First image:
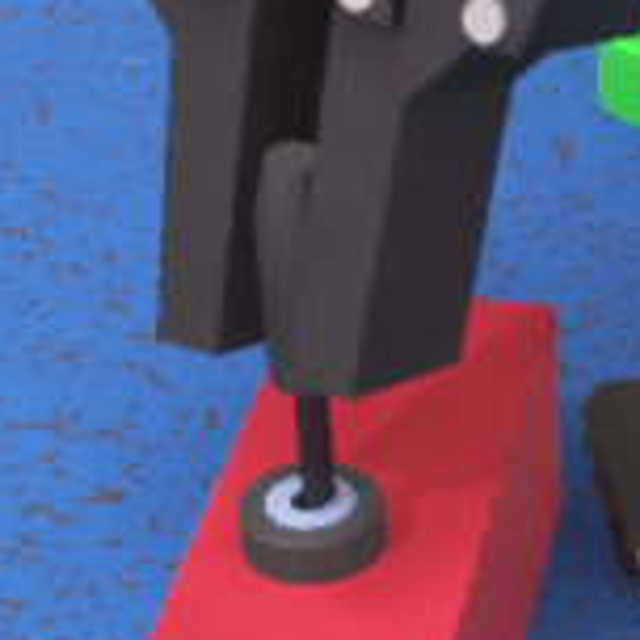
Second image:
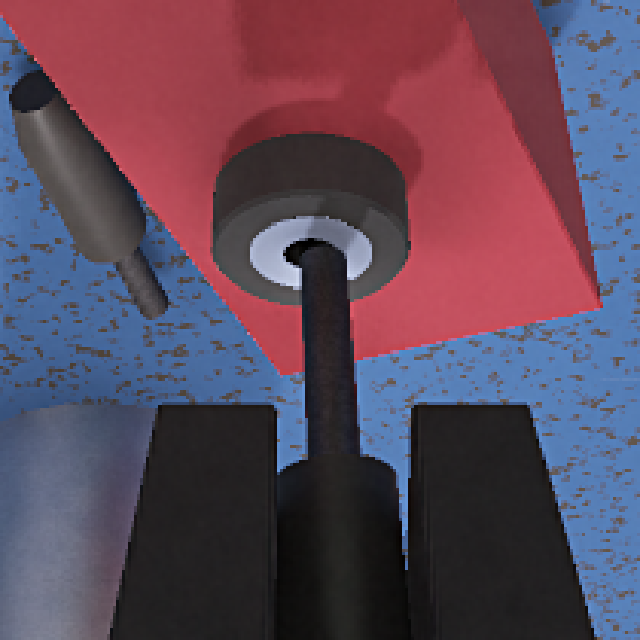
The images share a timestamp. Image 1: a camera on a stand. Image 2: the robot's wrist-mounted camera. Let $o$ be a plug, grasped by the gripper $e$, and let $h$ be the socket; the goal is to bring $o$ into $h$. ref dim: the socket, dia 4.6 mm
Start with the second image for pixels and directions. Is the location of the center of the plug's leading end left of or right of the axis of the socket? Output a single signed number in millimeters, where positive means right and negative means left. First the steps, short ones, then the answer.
Leading end at (322, 252), socket at (310, 253)
Gap along the axis ≈ 0.2 mm
Pushed straight in, it lands at (322, 250)
Its miss has a component of 11.7 px right
Scale that way ≈ 11.86 px/mm
Offset = 11.7 / 11.86 = 1.0 mm
=> 1.0
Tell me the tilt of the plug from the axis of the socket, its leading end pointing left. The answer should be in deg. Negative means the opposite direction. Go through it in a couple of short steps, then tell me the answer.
Leading end at (322, 252)
20 mm back along its center line: (337, 511)
If it were straight, that would be at (325, 507)
The difference has a component of 11.5 px right
At about 13.95 px/mm, that's 11.5 / 13.95 = 0.8 mm
Its tail end leans asin(0.8 / 20) = 2° that way, so its leading end points left
=> 2
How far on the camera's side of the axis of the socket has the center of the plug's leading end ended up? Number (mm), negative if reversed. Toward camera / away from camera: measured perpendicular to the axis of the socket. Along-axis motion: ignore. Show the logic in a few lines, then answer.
The second image: leading end at (322, 252), socket at (310, 253)
The first image: leading end at (319, 499), socket at (310, 501)
Let g be the gap along the axis, d the offset away from the second image's camera, and s the offset to the right in the second image
s ≈ 1.0 mm
In the second image it looks -0.1 mm out along the axis: 0.84 g + 0.54 d = -0.1
In the first image it looks 0.1 mm out along the axis: 0.81 g - 0.46 d - 0.35 s = 0.1
Solving: g = 0.2 mm, d = -0.6 mm
=> 0.6
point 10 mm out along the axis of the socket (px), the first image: (303, 429)
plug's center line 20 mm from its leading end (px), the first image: (308, 358)
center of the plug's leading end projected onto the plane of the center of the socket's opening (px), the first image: (319, 501)
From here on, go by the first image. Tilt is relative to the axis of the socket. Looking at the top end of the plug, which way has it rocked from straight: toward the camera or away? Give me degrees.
Toward the camera, 3°
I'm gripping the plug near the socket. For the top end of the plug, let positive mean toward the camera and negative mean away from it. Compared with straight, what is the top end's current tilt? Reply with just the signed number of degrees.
3
